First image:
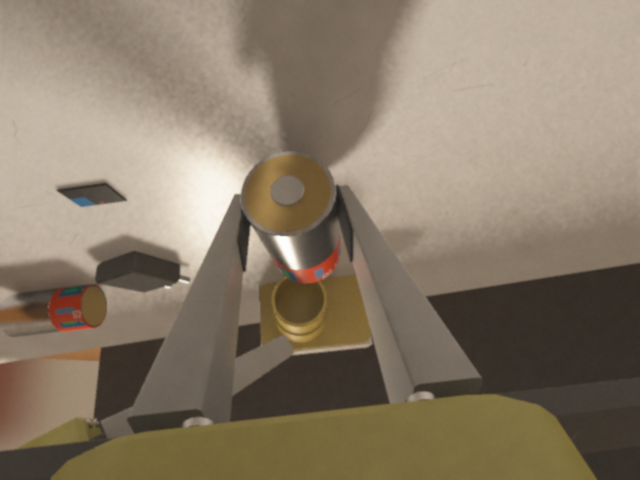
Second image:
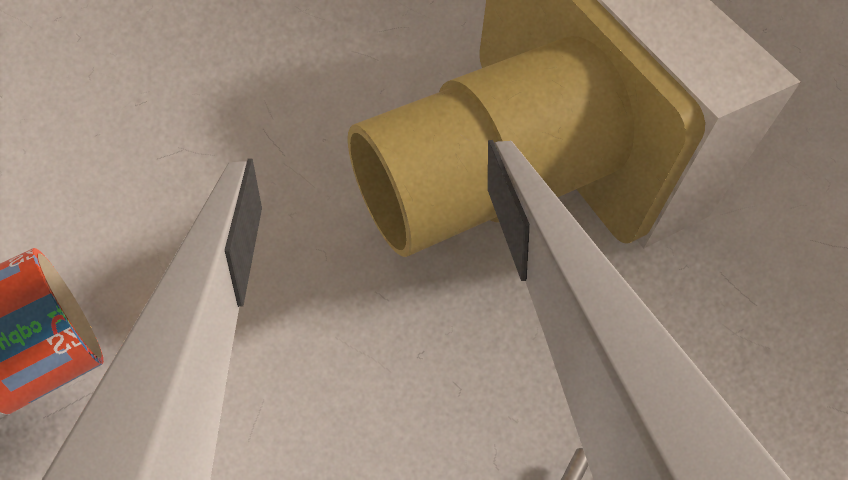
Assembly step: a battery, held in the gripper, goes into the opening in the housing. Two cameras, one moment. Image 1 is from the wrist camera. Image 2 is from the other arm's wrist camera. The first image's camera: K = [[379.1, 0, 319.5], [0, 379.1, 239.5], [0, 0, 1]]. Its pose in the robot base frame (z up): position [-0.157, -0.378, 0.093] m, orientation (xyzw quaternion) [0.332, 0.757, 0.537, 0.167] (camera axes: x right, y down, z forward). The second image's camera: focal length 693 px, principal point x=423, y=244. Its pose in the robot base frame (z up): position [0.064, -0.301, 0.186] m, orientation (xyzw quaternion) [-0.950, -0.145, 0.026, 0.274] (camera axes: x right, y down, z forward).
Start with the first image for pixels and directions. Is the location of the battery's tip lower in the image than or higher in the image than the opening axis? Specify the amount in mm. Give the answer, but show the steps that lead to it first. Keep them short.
Tip at x=307, y=250, opening at x=299, y=298
Gap along the axis ≈ 81.7 mm
Pushed straight in, it lands at x=307, y=291
Its miss has a component of 7.2 px up in the image
Scale that way ≈ 1.43 px/mm
Offset = 7.2 / 1.43 = 5.0 mm
Answer: Higher, 5.0 mm
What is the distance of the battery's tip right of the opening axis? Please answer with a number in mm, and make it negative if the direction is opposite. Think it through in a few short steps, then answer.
Tip at x=307, y=250, opening at x=299, y=298
Gap along the axis ≈ 81.7 mm
Pushed straight in, it lands at x=307, y=291
Its miss has a component of 8.4 px right
Scale that way ≈ 1.45 px/mm
Offset = 8.4 / 1.45 = 5.8 mm
Answer: 5.8
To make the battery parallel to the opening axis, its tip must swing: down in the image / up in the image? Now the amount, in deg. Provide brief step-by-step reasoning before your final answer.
Tip at x=307, y=250
50 mm back along its center line: x=292, y=205
If it were straight, that would be at x=306, y=204
The difference has a component of 1.6 px down in the image
At about 2.43 px/mm, that's 1.6 / 2.43 = 0.7 mm
Its tail end leans asin(0.7 / 50) = 1° that way, so its tip points up in the image
Answer: Down, 1°
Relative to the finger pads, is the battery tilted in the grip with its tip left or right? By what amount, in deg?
Right, 6°
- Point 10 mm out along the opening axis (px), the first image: x=298, y=295
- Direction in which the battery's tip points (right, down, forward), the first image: [0.08, 0.36, 0.93]
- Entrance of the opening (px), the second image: x=377, y=192
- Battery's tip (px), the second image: x=70, y=305
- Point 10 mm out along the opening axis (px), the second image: x=343, y=206
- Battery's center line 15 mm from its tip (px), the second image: x=9, y=336
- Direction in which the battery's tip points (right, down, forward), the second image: [0.82, -0.47, 0.32]
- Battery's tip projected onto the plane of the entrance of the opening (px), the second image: x=367, y=185
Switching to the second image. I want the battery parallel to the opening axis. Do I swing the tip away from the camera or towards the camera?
Towards
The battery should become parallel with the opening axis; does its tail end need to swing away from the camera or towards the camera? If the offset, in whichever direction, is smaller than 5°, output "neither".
neither
